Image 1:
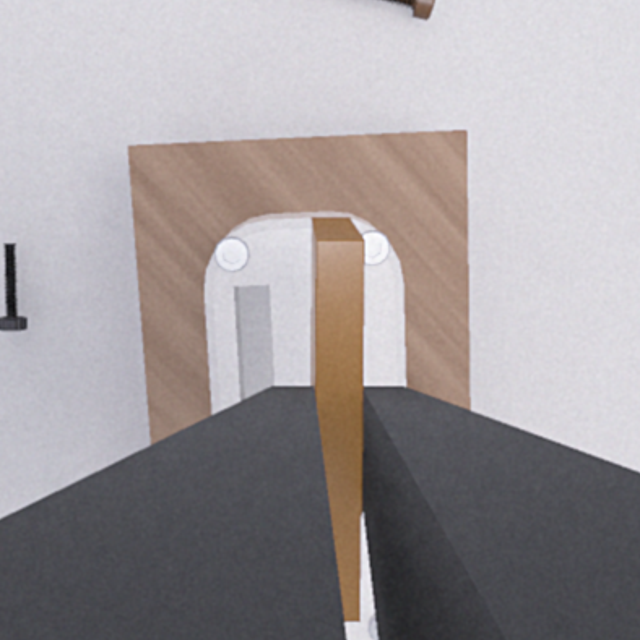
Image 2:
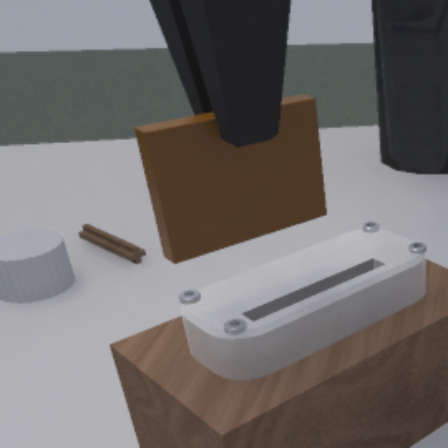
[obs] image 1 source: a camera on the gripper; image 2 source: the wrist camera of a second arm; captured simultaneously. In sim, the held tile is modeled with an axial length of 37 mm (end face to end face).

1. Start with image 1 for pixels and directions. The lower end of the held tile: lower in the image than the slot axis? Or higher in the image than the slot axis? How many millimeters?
Higher, 13.5 mm

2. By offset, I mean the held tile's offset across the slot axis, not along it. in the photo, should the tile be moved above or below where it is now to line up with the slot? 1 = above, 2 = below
2

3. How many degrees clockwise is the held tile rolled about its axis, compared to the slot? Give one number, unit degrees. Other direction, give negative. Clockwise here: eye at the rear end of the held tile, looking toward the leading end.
2.6

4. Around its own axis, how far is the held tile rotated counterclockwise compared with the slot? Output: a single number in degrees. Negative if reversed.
-2.6

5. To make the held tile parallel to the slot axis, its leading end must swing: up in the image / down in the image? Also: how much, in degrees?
Down, 0.1°

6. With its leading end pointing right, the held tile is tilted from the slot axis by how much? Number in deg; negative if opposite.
-0.2
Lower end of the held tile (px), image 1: [329, 374]
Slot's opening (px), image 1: [259, 424]
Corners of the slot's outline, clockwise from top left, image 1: [233, 286], [269, 284], [283, 555], [249, 557]
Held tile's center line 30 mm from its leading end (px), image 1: [336, 424]
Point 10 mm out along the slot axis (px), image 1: [257, 440]
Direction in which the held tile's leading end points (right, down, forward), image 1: [-0.01, -0.21, 0.98]
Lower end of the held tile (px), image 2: [250, 235]
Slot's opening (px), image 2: [317, 287]
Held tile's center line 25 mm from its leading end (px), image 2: [237, 154]
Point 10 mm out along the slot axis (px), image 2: [314, 258]
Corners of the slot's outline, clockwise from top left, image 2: [240, 313], [373, 258], [385, 264], [253, 321]
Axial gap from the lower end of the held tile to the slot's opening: 18.1 mm
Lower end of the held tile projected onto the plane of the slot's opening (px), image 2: [259, 287]
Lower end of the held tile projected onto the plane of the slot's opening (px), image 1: [326, 352]
